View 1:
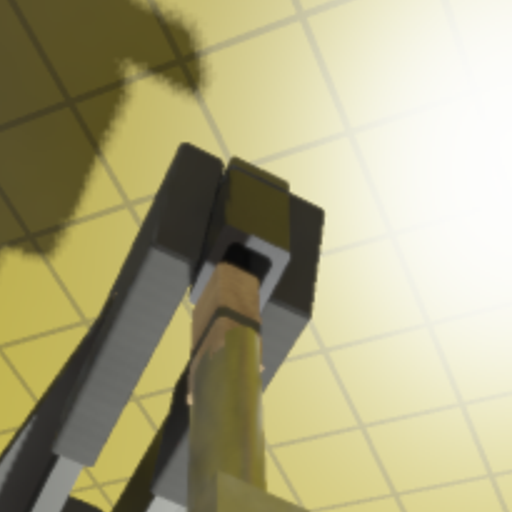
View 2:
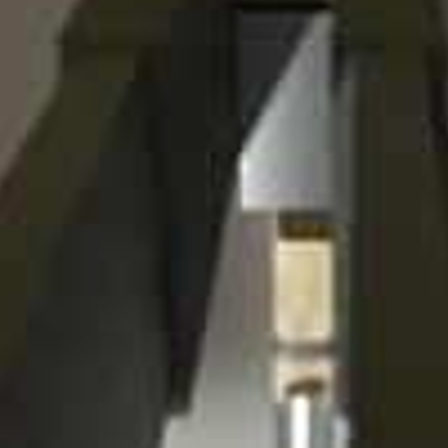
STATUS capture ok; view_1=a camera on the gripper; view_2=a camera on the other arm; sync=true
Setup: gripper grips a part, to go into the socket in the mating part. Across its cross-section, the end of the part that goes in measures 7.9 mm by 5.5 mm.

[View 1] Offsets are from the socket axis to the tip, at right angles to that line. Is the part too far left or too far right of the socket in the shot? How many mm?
Left, 1 mm
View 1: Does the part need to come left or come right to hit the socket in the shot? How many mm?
Right, 1 mm
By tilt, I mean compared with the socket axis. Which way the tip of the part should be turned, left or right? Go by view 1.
It should be turned to the right.
